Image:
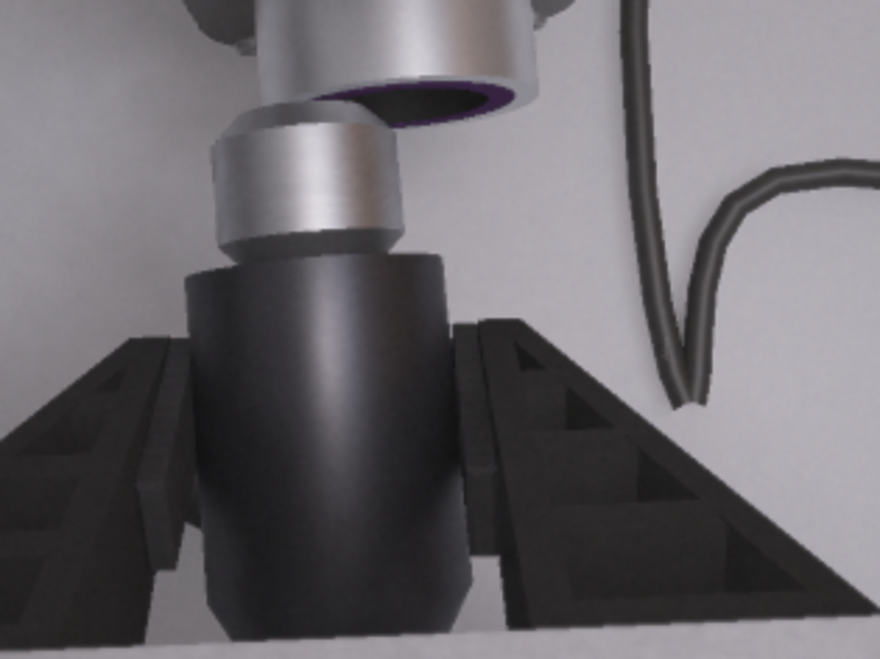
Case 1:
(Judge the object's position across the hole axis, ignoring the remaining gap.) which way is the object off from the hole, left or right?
left

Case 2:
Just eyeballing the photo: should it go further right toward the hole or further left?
It should go further right.

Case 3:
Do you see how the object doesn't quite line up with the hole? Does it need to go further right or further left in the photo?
It needs to go further right.

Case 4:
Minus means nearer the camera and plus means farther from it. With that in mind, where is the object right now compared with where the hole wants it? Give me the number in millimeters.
-11.8 mm

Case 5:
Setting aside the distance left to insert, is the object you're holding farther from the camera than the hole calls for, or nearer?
Nearer
